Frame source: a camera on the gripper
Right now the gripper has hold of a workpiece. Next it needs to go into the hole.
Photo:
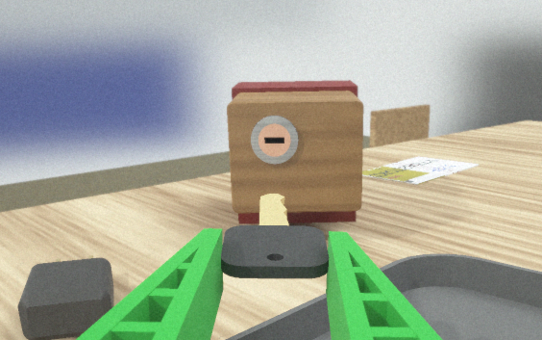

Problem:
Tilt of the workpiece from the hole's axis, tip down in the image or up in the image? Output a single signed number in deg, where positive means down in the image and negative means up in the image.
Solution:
-5

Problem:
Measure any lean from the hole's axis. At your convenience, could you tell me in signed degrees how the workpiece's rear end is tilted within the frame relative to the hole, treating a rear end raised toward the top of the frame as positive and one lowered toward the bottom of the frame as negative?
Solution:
-5°

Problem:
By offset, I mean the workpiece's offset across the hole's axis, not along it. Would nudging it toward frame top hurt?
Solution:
No

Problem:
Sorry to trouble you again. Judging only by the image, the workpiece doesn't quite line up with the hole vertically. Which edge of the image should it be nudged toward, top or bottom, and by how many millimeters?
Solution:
Top, 4 mm
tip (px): (273, 196)
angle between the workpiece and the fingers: 6°
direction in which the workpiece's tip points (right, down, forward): [-0.05, -0.44, 0.90]

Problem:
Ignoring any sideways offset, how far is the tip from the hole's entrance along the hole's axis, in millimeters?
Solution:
Unclear when looking along the axis: roughly 64 to 93 mm. A look from the side would settle it.
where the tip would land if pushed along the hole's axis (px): (279, 148)
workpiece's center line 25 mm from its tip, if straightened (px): (270, 219)
